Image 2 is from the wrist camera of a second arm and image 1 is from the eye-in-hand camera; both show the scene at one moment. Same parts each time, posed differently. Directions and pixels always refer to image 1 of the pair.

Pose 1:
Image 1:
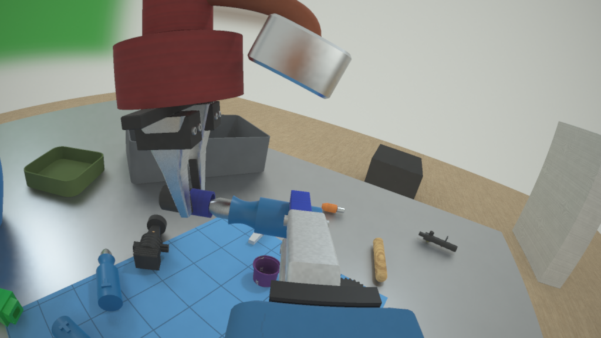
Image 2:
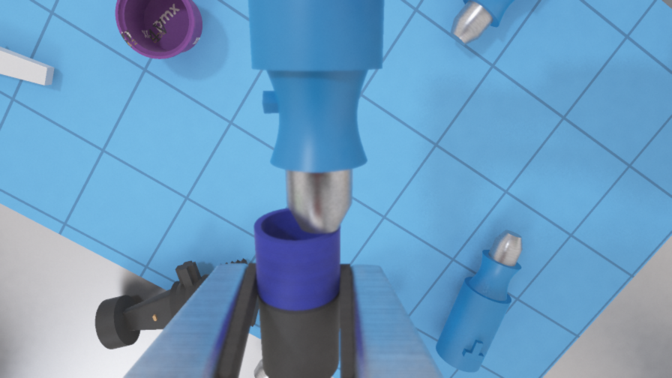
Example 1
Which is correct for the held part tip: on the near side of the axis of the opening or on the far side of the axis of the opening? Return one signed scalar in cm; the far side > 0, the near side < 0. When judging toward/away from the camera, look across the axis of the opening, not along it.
-0.5
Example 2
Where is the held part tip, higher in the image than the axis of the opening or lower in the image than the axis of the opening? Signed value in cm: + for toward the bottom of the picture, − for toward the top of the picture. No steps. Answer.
0.1
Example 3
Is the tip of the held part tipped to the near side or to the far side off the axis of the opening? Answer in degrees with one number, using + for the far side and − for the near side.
-2.2
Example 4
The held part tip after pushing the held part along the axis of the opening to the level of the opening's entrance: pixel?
(210, 205)
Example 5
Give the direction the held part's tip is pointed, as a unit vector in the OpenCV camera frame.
[-0.98, -0.18, -0.09]

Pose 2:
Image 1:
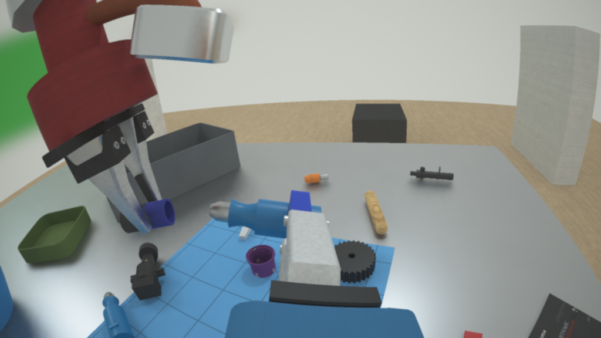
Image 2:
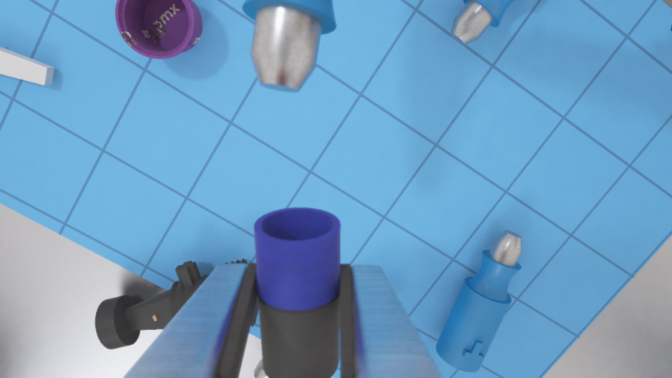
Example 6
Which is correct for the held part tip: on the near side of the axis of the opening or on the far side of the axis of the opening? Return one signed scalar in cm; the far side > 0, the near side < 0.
0.6
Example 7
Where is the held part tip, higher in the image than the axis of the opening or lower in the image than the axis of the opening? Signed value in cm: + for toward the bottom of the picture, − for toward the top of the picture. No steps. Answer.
0.4
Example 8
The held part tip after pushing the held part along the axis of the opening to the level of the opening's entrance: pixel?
(174, 217)
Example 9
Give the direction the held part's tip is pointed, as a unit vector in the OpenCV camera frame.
[-0.99, -0.13, -0.06]

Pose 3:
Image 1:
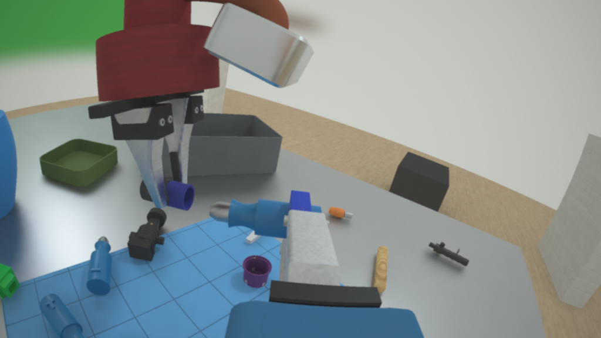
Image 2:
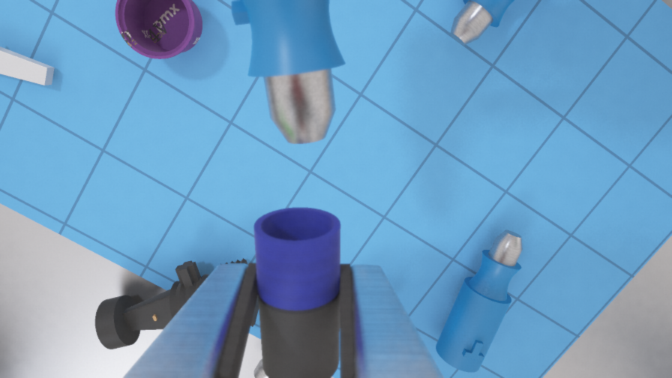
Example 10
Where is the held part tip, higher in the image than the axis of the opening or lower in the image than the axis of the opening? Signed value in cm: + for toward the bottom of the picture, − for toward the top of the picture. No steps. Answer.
0.5
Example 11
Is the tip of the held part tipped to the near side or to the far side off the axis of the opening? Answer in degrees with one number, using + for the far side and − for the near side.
-5.6
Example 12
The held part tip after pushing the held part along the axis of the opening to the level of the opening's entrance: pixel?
(187, 204)
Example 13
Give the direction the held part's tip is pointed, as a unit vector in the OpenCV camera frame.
[-0.99, -0.13, -0.06]

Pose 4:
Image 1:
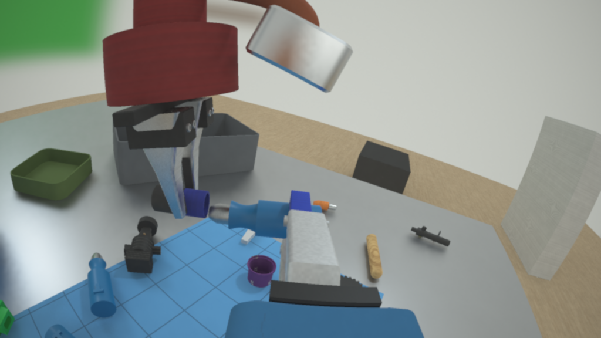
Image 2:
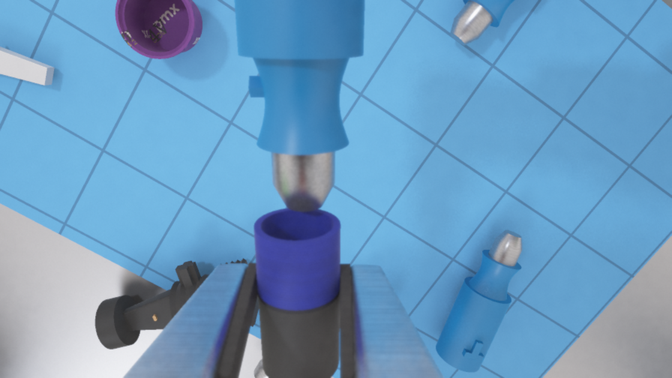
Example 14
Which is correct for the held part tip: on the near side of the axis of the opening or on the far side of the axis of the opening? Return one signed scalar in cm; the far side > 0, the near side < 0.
0.1
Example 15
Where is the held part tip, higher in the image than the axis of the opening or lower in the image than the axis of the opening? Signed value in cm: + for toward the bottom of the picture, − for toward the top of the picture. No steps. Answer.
0.5
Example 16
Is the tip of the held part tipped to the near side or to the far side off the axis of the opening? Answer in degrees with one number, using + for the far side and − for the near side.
0.0
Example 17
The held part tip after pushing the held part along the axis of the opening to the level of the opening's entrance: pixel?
(206, 211)
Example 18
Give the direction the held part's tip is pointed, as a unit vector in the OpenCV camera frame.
[-0.99, -0.11, -0.11]

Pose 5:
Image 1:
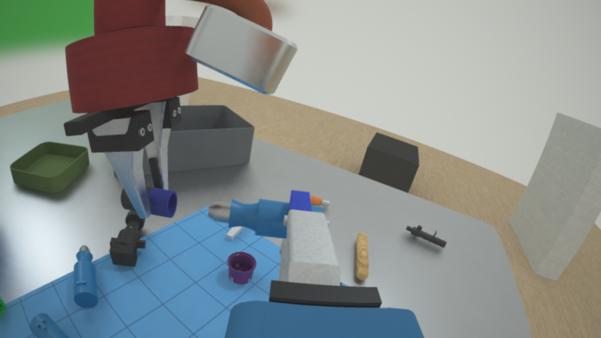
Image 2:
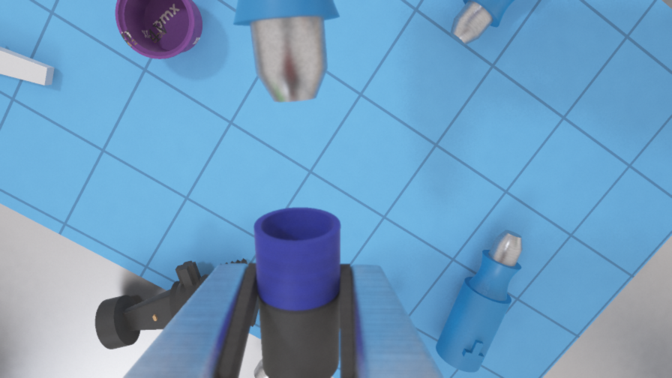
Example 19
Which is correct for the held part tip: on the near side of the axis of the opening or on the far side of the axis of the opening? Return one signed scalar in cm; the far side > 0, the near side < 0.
0.0
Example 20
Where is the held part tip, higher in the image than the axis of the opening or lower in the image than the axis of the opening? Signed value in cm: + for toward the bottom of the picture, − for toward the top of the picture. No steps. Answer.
0.0
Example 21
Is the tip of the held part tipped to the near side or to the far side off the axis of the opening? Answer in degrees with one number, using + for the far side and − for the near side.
-5.8
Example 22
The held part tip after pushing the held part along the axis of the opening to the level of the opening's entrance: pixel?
(172, 204)
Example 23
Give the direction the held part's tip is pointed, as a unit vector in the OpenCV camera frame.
[-0.97, -0.14, -0.17]
